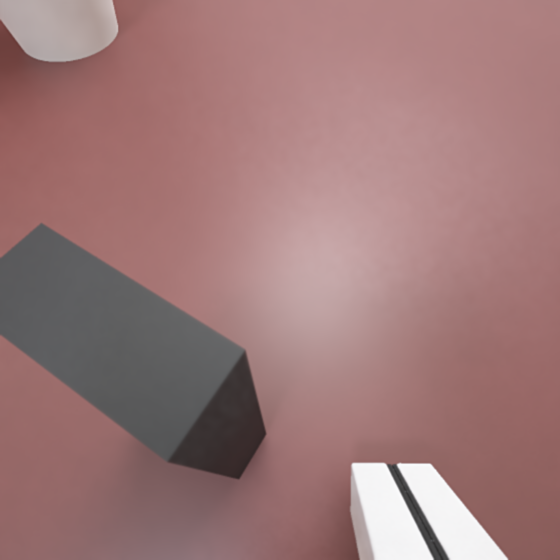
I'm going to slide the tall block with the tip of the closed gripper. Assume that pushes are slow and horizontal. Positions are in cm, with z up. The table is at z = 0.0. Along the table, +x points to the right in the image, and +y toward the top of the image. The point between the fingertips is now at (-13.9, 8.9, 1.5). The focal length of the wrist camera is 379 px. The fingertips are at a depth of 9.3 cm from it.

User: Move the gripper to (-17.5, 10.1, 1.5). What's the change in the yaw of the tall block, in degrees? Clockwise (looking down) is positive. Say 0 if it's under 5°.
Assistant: 0
